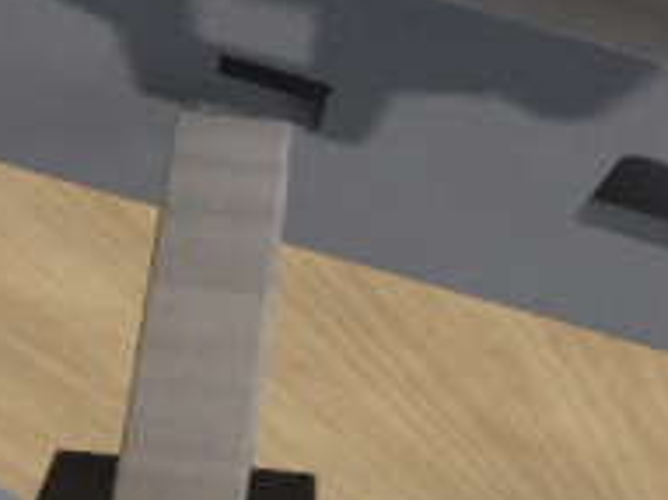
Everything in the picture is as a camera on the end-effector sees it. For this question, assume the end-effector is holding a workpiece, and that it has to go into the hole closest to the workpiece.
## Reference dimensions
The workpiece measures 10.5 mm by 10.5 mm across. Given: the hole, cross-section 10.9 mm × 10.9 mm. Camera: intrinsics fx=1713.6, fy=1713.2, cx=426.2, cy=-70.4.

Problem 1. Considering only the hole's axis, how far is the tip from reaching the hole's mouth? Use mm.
4.3 mm
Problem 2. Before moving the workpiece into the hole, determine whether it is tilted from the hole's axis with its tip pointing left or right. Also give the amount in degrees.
8° left
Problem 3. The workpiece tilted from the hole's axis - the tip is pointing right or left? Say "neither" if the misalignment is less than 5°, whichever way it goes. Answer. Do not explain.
Left
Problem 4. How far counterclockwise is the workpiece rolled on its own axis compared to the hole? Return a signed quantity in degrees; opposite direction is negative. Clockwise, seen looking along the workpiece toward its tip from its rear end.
+6
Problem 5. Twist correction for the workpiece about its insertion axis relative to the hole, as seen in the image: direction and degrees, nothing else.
clockwise 6°
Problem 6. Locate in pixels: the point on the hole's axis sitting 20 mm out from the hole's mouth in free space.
(208, 294)
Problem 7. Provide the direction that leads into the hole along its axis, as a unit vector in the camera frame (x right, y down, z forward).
[0.22, -0.83, 0.51]
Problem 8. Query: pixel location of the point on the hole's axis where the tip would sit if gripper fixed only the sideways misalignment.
(256, 133)
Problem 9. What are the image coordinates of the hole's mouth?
(268, 93)
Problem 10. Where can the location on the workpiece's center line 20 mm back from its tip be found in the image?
(204, 345)
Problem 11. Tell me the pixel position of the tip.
(234, 132)
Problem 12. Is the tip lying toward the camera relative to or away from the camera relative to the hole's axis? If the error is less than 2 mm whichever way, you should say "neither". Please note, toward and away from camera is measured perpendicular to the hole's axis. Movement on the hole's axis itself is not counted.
neither
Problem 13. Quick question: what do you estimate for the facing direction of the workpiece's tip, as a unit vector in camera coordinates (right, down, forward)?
[0.07, -0.86, 0.50]
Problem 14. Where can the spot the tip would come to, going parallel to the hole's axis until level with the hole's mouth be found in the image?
(247, 91)
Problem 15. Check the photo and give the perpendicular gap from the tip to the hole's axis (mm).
2.2
